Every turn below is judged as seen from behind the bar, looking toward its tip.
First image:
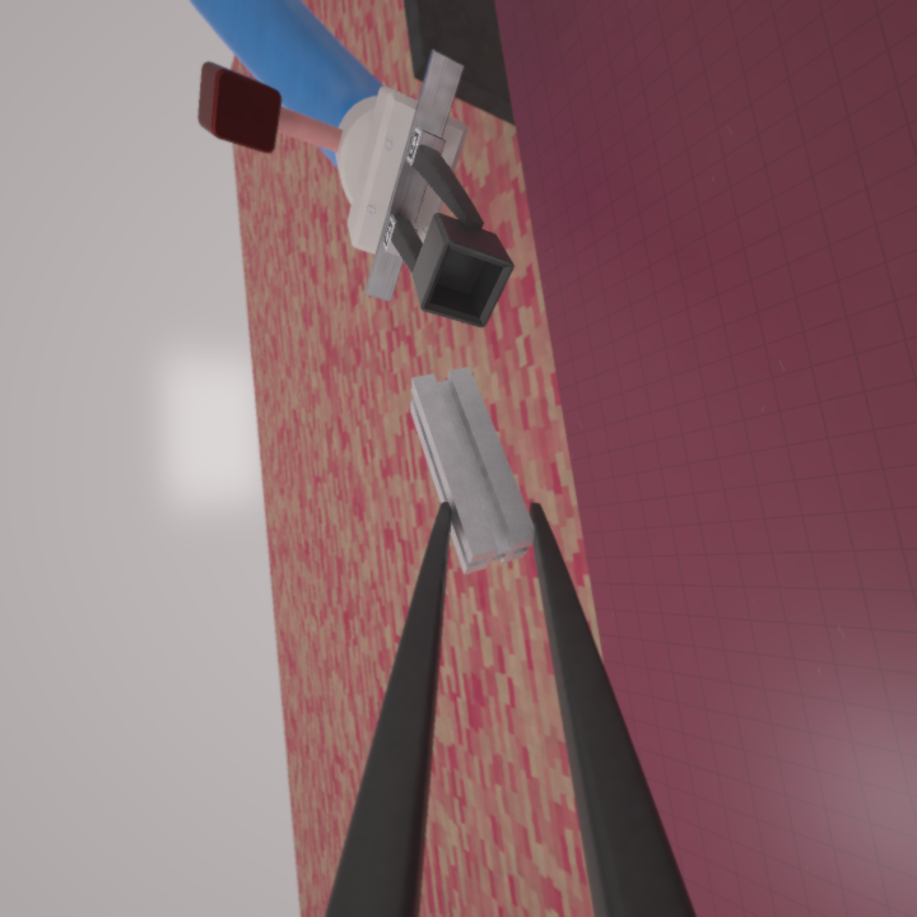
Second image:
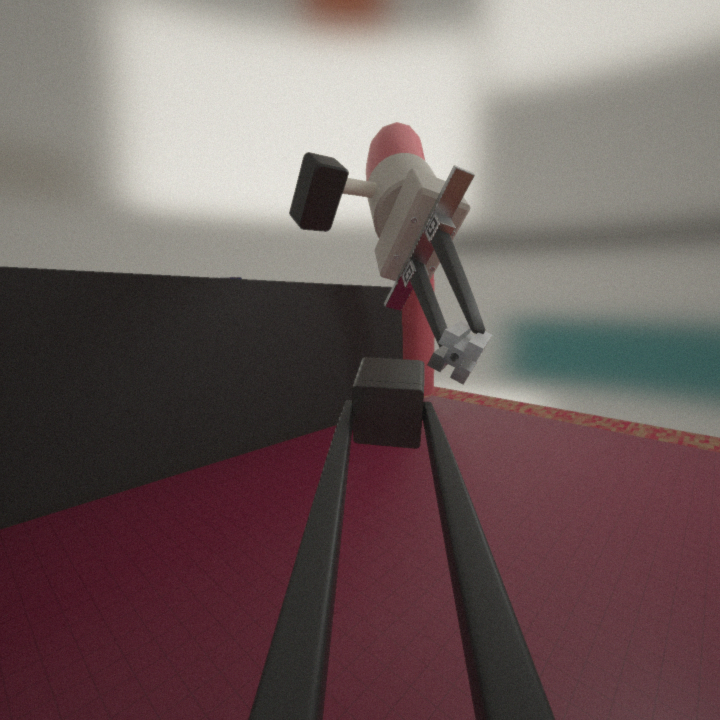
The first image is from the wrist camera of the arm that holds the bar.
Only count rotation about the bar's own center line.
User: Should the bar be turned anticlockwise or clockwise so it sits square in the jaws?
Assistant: anticlockwise
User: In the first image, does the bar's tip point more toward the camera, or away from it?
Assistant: away
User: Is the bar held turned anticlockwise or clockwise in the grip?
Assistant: clockwise
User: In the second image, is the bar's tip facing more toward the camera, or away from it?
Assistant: toward
